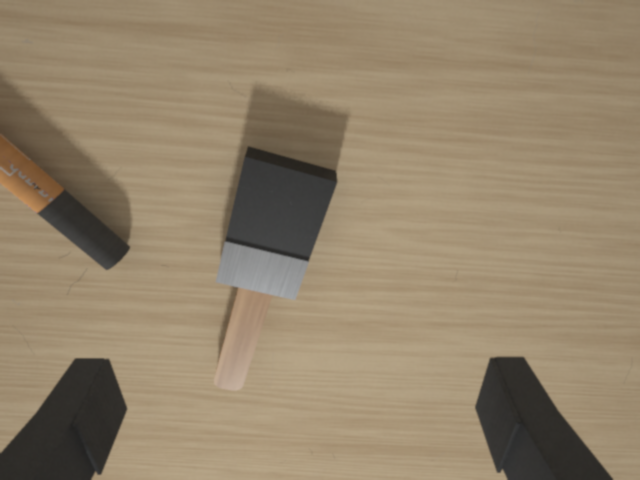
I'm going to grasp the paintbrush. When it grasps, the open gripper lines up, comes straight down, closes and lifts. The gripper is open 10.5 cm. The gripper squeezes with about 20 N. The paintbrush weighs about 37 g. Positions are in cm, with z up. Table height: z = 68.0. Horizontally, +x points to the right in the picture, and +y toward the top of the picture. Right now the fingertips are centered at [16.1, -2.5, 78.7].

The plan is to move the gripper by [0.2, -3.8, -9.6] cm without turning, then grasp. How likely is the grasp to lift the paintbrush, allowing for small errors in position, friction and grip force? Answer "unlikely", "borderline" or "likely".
borderline

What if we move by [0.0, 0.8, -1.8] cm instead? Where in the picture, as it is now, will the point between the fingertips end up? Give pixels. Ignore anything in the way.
[302, 320]

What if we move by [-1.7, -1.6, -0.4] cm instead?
[249, 407]

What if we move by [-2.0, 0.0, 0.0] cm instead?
[233, 384]

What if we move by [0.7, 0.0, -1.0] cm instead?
[324, 357]
